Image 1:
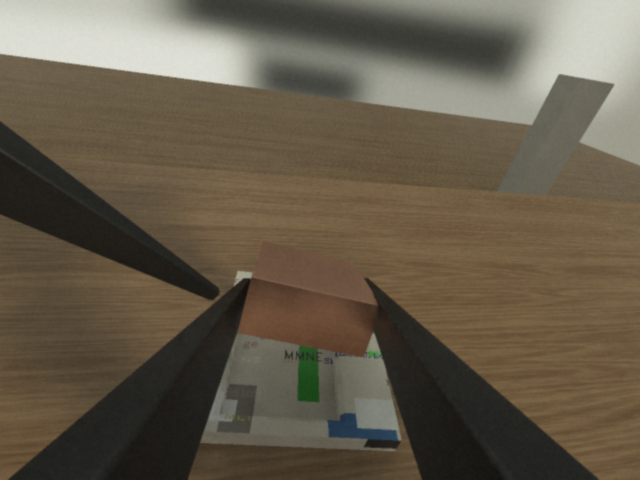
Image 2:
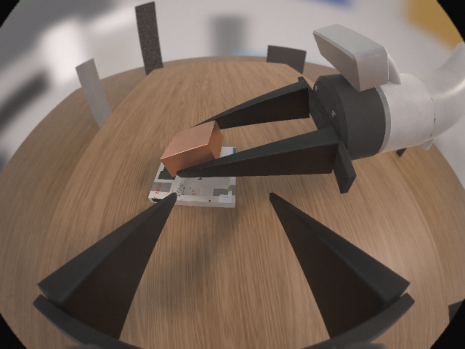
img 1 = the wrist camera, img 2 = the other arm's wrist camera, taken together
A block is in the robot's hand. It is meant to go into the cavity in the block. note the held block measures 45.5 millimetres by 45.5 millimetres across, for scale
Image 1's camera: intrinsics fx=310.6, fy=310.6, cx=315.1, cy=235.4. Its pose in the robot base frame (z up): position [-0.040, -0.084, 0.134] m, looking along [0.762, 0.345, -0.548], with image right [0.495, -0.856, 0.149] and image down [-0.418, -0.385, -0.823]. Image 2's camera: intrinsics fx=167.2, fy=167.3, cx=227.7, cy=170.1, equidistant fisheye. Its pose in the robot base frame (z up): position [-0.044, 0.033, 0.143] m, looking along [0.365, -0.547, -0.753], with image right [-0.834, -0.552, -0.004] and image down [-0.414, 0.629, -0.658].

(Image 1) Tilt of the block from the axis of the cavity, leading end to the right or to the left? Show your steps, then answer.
Leading end at (299, 314)
20 mm back along its center line: (312, 270)
If it were straight, that would be at (305, 278)
The difference has a component of 5.6 px to the right
At about 2.54 px/mm, that's 5.6 / 2.54 = 2.2 mm
Its top leans asin(2.2 / 20) = 6° that way, so its leading end points to the left
Answer: left
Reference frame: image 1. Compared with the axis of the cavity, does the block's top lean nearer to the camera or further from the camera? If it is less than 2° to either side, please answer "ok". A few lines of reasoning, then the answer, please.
If it were straight, the block would be seen about 42° from end-on
It's seen about 64° from end-on
Its top leans 64 - 42 = 22° further from the camera, so its leading end points nearer to the camera
Answer: further
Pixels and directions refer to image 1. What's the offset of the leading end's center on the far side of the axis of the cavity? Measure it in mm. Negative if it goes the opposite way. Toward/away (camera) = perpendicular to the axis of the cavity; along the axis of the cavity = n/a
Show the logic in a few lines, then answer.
Image 1: leading end at (299, 314), cavity at (285, 360)
Image 2: leading end at (199, 155), cavity at (206, 175)
Let g be the gap along the axis, d the offset away from image 1's camera, and s the offset to the right in image 1
s ≈ 2.9 mm
In image 1 it looks 18.5 mm out along the axis: 0.56 g + 0.83 d - 0.01 s = 18.5
In image 2 it looks -3.9 mm across the axis (right is positive): -0.94 d + 0.34 s = -3.9
Solving: g = 25.4 mm, d = 5.2 mm
Answer: 5.2
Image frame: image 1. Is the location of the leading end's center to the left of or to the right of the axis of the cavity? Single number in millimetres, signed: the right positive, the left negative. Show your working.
Leading end at (299, 314), cavity at (285, 360)
Gap along the axis ≈ 25.3 mm
Pushed straight in, it lands at (292, 351)
Its miss has a component of 6.3 px to the right
Scale that way ≈ 2.2 px/mm
Offset = 6.3 / 2.2 = 2.9 mm
Answer: 2.9
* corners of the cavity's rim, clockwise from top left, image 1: (241, 315), (333, 323), (341, 418), (219, 411)
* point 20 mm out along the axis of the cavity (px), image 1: (289, 331)
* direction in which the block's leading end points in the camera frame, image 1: [-0.27, 0.94, 0.21]
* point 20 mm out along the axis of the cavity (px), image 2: (204, 162)
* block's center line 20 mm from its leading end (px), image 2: (189, 138)
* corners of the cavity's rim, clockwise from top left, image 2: (188, 159), (229, 160), (228, 195), (180, 193)
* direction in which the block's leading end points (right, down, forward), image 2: [0.34, 0.73, 0.59]
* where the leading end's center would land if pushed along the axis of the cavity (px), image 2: (202, 173)
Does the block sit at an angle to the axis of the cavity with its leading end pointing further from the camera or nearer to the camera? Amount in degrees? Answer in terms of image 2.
nearer, 14°
